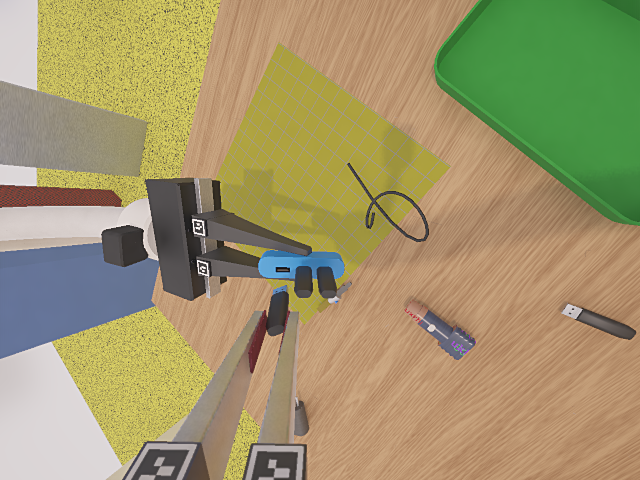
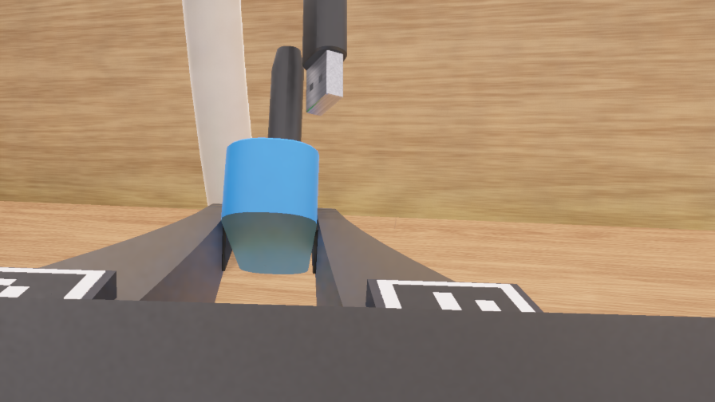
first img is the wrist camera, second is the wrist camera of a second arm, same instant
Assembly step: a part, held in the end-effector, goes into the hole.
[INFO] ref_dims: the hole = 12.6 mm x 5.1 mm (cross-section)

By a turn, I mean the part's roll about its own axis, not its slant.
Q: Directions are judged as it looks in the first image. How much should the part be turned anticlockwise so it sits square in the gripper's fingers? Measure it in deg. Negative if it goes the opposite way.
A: -21

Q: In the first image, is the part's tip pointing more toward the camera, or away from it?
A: away

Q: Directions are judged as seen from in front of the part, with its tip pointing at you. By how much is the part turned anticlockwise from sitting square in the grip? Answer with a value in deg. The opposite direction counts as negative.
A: -21
